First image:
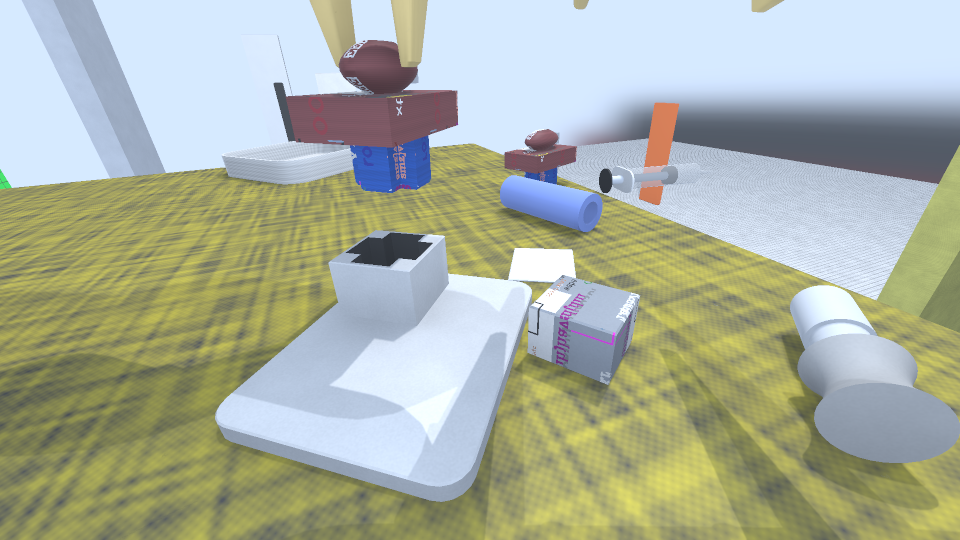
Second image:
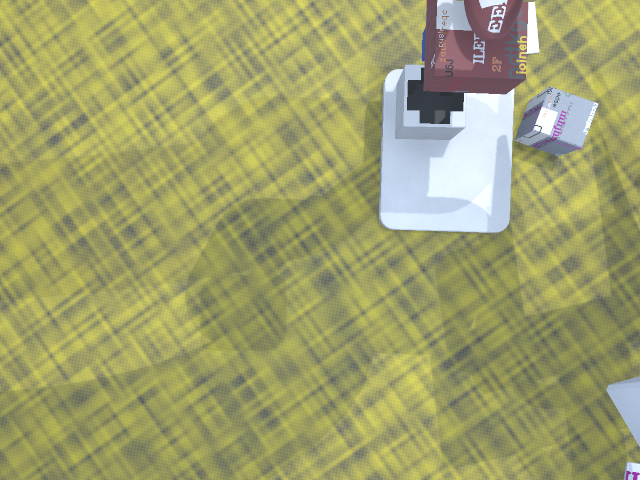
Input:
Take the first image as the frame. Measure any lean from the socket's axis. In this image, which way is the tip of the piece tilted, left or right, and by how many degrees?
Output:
Left, 1.8 degrees
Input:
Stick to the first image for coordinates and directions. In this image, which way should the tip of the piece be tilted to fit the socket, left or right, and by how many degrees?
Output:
Right, 1.8 degrees
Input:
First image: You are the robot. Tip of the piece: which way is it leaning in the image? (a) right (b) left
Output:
b
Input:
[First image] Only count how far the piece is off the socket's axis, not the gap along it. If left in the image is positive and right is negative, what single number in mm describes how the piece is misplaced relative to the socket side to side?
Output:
-5.5 mm
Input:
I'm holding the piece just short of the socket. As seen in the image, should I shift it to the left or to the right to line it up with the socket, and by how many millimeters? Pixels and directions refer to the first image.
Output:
To the left, 5.5 mm
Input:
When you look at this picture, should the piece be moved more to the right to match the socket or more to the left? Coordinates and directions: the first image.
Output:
left
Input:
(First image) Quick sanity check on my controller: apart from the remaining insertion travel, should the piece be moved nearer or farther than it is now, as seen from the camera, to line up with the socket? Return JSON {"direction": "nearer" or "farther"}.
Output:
{"direction": "nearer"}
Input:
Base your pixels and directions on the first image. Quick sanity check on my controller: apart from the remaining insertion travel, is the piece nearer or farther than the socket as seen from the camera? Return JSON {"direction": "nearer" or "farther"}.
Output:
{"direction": "farther"}
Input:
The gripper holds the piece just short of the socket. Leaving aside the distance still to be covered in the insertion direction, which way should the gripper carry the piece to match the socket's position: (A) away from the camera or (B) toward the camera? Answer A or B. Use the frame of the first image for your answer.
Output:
B
